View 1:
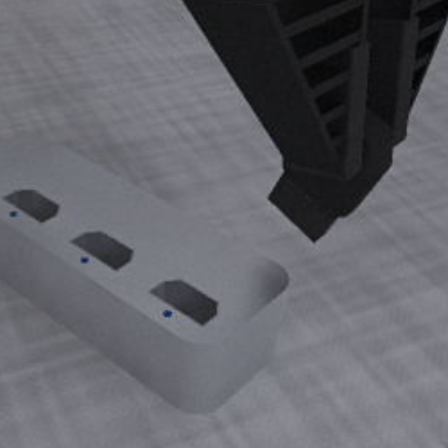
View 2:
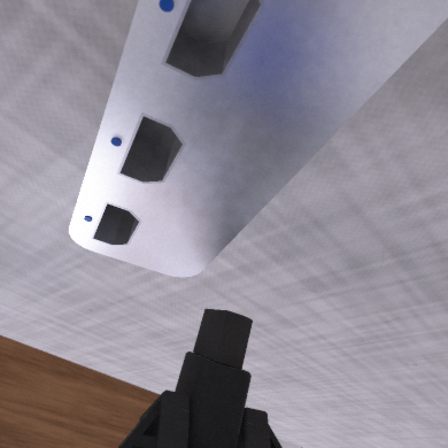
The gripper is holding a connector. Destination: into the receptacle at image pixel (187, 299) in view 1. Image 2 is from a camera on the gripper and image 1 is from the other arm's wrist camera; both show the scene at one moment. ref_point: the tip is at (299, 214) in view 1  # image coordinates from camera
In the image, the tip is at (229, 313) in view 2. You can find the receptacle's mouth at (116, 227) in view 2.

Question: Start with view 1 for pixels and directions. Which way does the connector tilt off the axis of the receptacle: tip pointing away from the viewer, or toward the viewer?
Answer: Away
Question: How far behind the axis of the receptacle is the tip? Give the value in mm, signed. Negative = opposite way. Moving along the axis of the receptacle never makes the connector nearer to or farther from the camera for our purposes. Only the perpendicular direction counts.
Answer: 26.7
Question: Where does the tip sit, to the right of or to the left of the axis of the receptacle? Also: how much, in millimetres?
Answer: Right, 24.6 mm
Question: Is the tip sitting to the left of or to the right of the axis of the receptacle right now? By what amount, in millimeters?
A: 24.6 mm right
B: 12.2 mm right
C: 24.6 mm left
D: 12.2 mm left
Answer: A
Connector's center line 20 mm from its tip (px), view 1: (336, 161)
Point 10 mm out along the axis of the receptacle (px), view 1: (189, 267)
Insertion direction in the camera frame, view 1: [-0.04, 0.71, 0.70]
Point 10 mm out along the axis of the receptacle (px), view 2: (103, 263)
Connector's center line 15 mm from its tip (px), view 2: (213, 376)
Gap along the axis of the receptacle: 9.9 mm
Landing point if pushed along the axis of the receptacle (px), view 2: (232, 279)
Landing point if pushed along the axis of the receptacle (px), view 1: (293, 244)
